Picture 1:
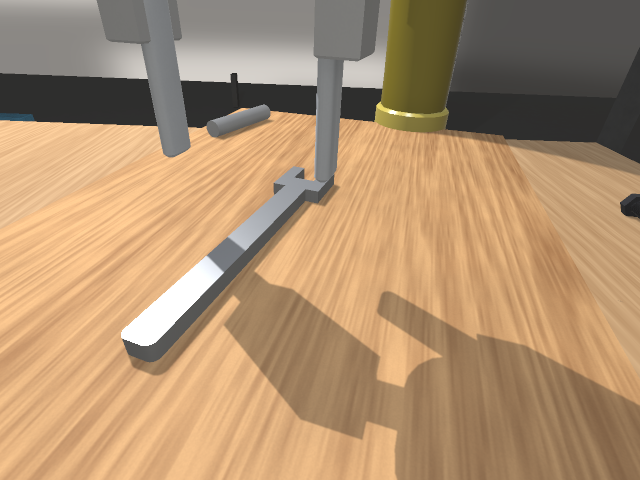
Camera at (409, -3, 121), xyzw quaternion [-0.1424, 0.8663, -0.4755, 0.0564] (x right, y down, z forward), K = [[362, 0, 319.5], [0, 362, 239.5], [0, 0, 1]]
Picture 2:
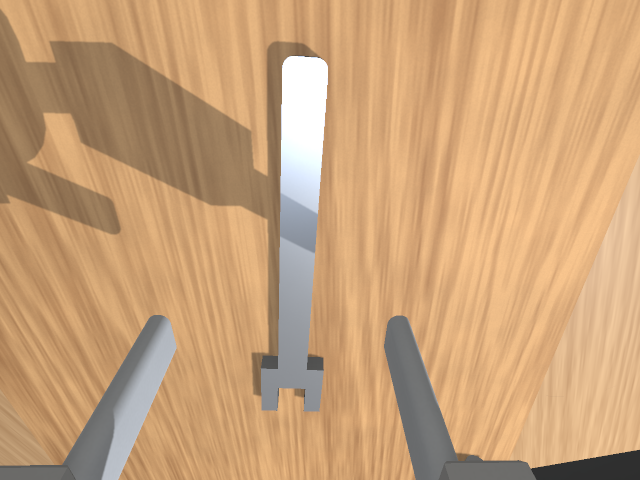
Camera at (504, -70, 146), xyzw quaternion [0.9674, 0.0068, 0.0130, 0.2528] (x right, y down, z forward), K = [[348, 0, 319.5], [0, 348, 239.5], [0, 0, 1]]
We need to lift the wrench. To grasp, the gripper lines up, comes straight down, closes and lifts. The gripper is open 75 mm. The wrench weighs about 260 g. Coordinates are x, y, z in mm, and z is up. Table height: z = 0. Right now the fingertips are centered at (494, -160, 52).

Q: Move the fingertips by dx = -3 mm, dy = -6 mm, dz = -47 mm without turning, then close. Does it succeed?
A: Yes.
